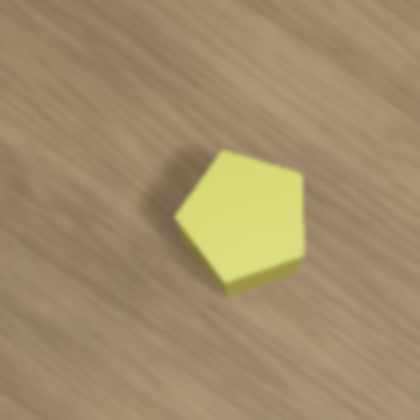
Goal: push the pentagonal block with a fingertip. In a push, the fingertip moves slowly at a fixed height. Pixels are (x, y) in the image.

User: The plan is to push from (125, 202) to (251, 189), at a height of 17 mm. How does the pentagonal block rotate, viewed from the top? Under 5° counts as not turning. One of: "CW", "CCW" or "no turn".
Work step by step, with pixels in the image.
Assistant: In the image, it goes mostly right.
The center of mass is at (245, 228).
The push's line passes above the center of mass.
Pushing right, above the center of mass, turns it clockwise.
Answer: CW
